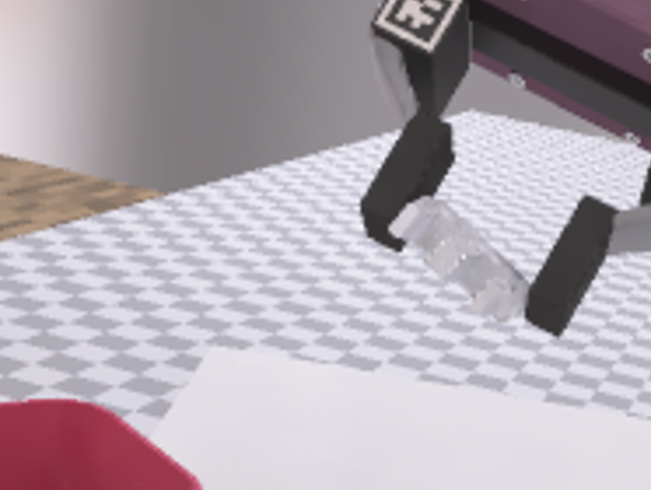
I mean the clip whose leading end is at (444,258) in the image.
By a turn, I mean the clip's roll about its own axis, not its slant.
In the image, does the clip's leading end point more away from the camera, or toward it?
toward
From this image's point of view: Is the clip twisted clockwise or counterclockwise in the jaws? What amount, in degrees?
15.5° clockwise
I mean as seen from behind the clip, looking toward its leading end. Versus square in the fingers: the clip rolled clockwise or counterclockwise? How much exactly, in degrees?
15.5° counterclockwise
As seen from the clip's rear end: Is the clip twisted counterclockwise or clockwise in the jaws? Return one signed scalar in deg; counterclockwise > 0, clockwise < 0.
15.5
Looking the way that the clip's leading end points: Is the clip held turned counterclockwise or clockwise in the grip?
counterclockwise
